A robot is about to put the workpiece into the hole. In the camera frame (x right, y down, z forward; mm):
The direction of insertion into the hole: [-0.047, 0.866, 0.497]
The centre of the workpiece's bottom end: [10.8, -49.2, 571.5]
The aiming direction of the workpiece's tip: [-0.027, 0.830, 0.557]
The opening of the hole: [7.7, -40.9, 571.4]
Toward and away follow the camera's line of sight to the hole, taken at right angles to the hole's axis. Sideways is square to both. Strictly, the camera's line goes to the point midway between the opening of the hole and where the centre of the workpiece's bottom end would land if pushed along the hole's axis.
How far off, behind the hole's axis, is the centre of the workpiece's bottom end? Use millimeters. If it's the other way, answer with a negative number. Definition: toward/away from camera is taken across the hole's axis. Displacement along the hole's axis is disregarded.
+4.3
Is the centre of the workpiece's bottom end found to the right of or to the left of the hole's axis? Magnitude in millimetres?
right, 2.7 mm
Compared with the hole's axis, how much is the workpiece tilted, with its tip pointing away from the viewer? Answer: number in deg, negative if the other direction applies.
+4.0
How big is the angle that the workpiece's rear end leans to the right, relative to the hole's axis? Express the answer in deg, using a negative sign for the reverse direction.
-0.9
